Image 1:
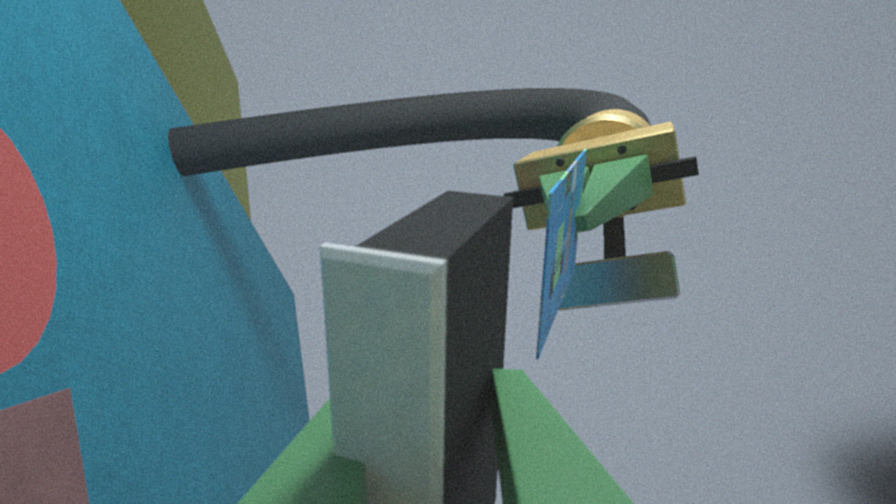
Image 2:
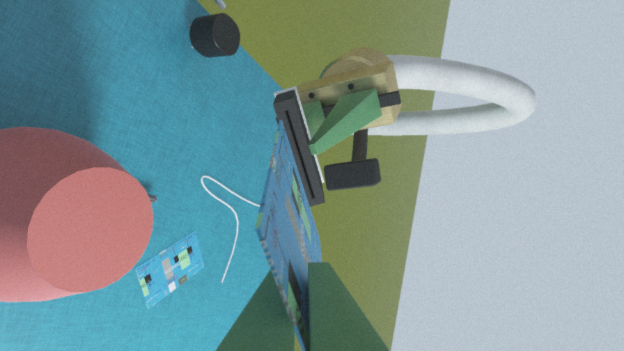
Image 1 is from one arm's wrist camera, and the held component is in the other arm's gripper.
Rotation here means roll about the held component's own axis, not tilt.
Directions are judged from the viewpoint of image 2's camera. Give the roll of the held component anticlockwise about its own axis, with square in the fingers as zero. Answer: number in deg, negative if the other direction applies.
16

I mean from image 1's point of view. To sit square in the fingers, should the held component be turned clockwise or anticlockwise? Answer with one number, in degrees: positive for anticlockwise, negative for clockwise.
16

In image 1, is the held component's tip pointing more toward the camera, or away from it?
Toward

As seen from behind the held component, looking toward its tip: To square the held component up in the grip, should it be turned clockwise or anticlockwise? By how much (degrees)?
Clockwise, 16°
